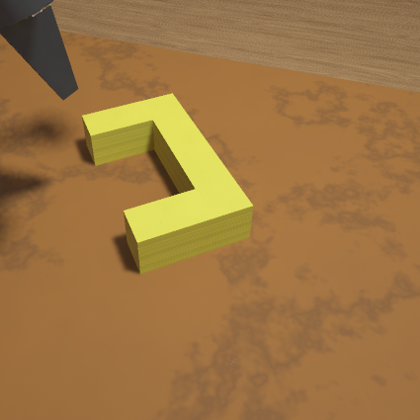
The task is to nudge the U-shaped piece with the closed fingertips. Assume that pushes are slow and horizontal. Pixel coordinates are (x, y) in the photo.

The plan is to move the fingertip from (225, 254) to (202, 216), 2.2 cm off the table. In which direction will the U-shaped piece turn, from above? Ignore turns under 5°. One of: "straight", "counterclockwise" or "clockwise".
straight
